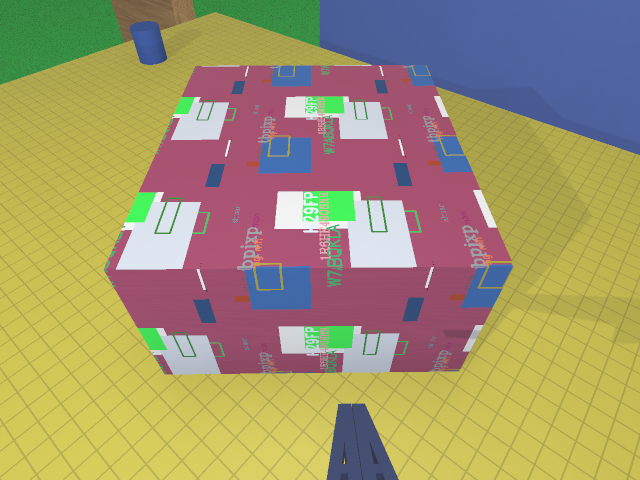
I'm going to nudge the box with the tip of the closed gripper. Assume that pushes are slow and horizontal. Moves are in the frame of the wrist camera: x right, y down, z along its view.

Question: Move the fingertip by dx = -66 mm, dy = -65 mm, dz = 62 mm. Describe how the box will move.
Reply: It slides, and turns clockwise by about 20° (seen from above).
